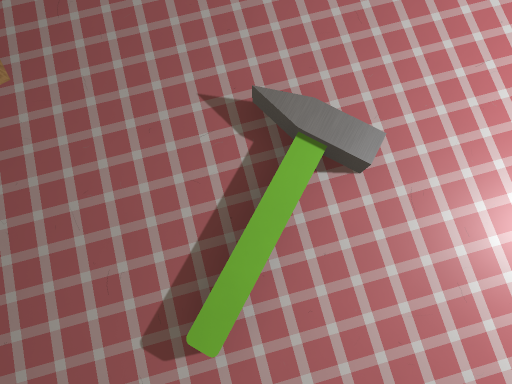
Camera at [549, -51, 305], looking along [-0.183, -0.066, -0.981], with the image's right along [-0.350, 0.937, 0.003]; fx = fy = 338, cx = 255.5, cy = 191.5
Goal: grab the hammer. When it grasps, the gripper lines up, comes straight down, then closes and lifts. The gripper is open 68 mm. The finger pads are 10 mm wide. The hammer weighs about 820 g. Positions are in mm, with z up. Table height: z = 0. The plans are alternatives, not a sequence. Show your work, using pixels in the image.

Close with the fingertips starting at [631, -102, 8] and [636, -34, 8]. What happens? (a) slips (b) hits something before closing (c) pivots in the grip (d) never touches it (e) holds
Open fingertips: [162, 331] and [236, 368]
Their height above the table: 8 mm
Way in: clear.
The fingers overlap it by 15 mm from their tips.
They meet a corner or a slope.
That's too steep for friction to hold.
Answer: a

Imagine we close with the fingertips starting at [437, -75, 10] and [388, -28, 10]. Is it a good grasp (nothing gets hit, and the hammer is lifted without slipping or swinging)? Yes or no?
Open fingertips: [273, 133] and [338, 103]
Their height above the table: 10 mm
Way in: clear.
The fingers overlap it by 21 mm from their tips.
Width at the pads: 39 mm
Once gripped, the pads press on it about 20° from head-on.
Weight: about 820 g
Center of mass: [317, 139], 24 mm horizontally from the middle of where it's gripped
That's more twist than the pads can resist.
Answer: No
